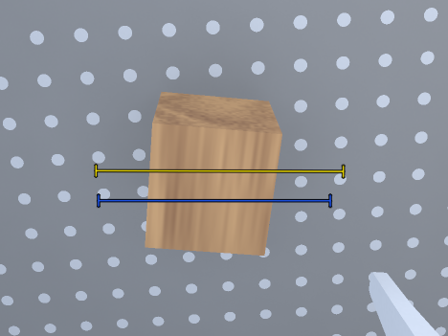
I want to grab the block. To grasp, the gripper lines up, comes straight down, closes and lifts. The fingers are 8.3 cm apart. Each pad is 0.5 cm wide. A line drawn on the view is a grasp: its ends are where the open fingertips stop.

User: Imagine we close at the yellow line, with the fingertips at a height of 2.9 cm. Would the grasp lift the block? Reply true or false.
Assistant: true
